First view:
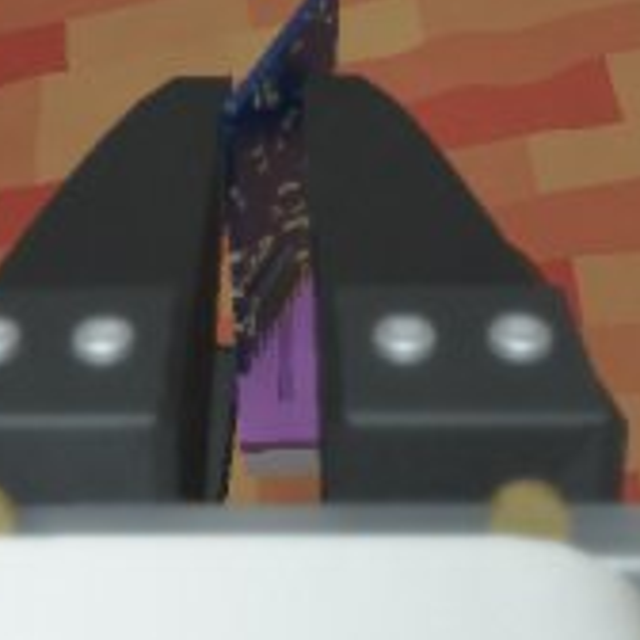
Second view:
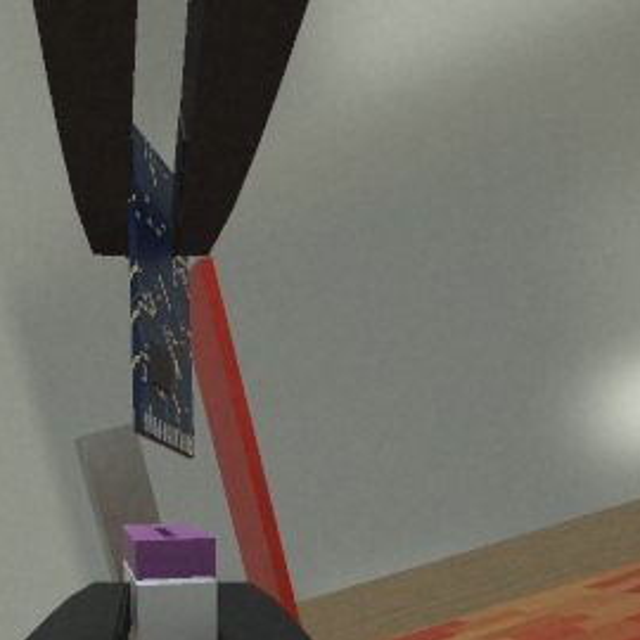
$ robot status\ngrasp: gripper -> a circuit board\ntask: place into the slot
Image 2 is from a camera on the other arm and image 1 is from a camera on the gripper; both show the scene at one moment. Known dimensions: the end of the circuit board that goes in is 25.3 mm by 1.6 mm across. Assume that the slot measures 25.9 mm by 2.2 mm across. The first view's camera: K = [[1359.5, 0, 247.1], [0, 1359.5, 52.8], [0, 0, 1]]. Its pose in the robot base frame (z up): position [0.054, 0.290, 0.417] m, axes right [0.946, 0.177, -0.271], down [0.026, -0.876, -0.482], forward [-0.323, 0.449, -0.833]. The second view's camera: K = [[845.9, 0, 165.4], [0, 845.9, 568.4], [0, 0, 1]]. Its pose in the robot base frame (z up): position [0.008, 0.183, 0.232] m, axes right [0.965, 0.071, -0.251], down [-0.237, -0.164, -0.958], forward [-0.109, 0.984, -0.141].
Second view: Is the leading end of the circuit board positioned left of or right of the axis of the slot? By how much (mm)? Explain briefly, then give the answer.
Tip at (166, 446), slot at (163, 531)
Gap along the axis ≈ 16.6 mm
Pushed straight in, it lands at (169, 532)
Its miss has a component of 5.5 px right
Scale that way ≈ 5.08 px/mm
Offset = 5.5 / 5.08 = 1.1 mm
Final answer: 1.1 mm right

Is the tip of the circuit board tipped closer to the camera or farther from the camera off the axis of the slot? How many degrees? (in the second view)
12 degrees closer

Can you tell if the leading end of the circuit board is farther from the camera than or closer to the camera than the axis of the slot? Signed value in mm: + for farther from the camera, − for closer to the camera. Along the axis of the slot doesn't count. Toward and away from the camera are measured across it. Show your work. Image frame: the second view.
The second view: tip at (166, 446), slot at (163, 531)
The first view: tip at (285, 307), slot at (284, 319)
Let g be the gap along the axis, d the offset away from the second view's camera, and s the offset to the right in the second view
s ≈ 1.1 mm
In the second view it looks 16.3 mm out along the axis: 1.0 g + 0.08 d = 16.3
In the first view it looks 1.7 mm out along the axis: 0.32 g + 0.93 d - 0.17 s = 1.7
Solving: g = 16.6 mm, d = -3.7 mm
Final answer: -3.7

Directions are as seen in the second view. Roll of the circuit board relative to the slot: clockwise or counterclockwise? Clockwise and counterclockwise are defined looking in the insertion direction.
Clockwise

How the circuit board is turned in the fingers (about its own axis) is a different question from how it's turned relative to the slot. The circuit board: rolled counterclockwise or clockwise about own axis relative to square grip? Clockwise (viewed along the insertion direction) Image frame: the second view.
Clockwise
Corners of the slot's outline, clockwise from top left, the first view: (276, 242), (289, 242), (292, 400), (278, 401)
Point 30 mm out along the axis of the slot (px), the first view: (277, 248)
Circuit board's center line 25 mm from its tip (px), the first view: (284, 207)
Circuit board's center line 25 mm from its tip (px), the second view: (162, 320)
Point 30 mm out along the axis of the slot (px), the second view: (158, 377)
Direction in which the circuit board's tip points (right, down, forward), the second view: [0.03, 1.00, -0.09]
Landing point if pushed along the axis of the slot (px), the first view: (288, 342)
